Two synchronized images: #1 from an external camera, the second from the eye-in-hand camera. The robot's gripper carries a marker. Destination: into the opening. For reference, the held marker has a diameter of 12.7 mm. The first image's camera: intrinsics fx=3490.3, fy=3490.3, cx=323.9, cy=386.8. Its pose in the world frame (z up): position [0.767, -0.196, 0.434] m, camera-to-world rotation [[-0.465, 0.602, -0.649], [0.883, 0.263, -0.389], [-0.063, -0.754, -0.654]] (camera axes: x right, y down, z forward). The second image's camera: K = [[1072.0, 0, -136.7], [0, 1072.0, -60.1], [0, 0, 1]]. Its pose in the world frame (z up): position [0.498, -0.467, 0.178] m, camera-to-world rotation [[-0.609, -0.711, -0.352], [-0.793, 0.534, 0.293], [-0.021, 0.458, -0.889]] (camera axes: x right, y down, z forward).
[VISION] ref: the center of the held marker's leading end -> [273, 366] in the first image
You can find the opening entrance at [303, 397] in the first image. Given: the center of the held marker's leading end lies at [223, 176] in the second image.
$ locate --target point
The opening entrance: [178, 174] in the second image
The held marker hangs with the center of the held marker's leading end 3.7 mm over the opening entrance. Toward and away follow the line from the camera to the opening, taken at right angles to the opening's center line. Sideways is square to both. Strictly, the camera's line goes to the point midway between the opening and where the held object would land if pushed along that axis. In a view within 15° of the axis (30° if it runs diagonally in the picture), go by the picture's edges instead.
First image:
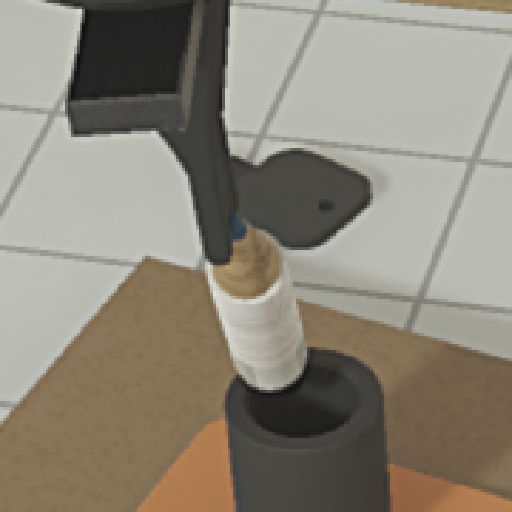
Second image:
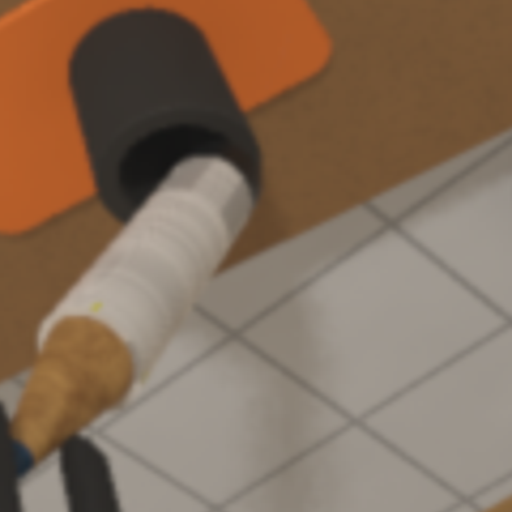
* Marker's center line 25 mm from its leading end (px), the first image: [263, 328]
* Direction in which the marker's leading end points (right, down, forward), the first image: [0.06, 0.25, 0.97]
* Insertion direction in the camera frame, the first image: [0.06, 0.75, 0.65]
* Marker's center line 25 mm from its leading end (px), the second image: [180, 235]
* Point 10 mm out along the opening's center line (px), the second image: [193, 214]
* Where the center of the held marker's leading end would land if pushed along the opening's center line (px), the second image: [217, 162]
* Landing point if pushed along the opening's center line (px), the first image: [275, 382]

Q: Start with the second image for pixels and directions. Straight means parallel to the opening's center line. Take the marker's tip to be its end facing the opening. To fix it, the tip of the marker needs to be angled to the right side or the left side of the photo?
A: It needs to be angled to the left side.

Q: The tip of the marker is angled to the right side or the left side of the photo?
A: It is angled to the right side.

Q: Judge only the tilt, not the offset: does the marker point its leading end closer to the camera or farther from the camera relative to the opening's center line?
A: Farther

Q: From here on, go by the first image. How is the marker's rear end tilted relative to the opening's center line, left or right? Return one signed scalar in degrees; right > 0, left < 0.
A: -2
